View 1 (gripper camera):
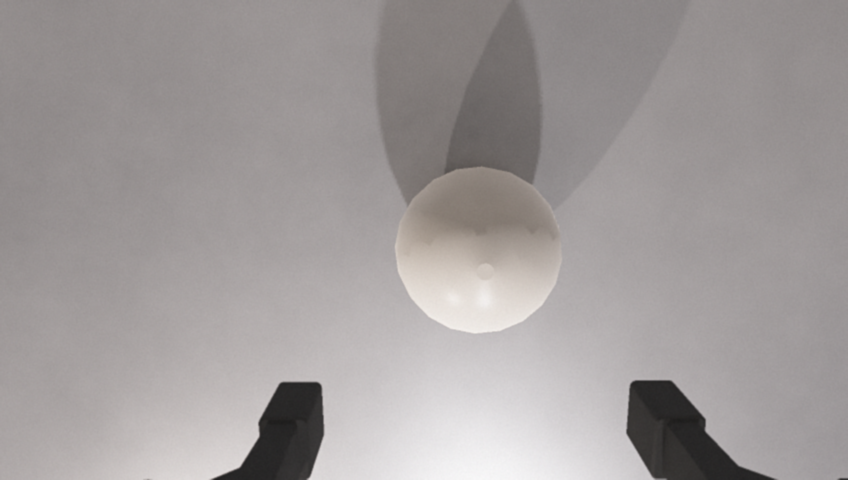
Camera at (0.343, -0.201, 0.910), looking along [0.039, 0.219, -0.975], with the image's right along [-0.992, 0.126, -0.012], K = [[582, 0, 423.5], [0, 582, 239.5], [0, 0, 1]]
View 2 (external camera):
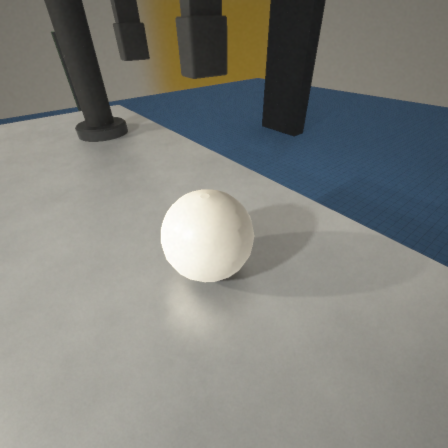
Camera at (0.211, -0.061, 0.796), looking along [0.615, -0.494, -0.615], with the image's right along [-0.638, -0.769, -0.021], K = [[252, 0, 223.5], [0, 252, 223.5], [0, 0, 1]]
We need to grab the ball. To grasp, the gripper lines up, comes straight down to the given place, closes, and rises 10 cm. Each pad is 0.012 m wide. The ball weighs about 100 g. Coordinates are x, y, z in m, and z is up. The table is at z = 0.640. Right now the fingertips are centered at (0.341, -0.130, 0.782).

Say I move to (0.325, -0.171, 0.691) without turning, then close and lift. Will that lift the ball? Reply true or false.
false

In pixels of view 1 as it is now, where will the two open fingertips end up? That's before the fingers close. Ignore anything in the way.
(391, 183) and (584, 181)

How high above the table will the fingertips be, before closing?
0.051 m
